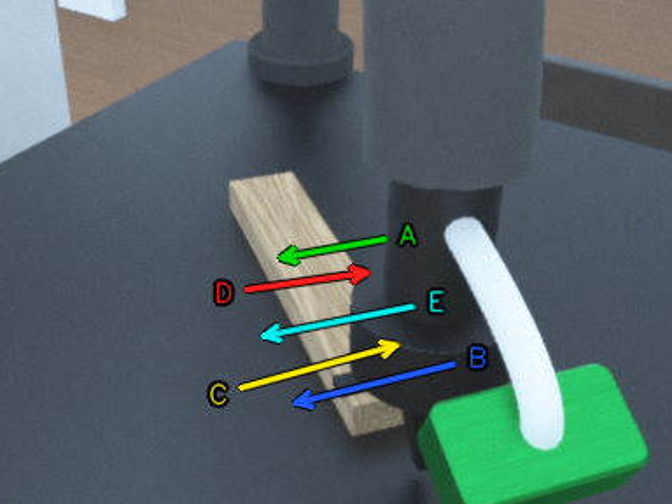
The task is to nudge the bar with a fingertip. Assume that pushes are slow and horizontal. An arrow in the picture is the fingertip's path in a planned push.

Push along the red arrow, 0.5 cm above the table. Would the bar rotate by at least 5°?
Yes.
